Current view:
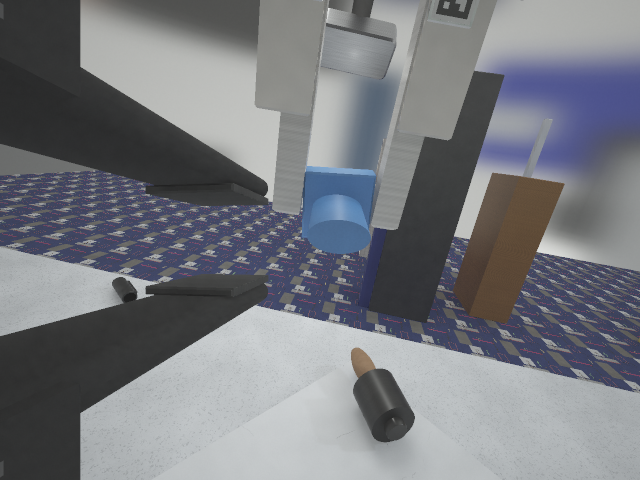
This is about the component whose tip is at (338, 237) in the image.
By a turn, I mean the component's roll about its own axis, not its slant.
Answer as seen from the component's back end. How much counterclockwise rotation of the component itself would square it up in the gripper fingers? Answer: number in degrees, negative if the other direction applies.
6
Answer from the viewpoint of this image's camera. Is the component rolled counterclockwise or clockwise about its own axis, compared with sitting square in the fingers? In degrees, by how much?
6 deg counterclockwise
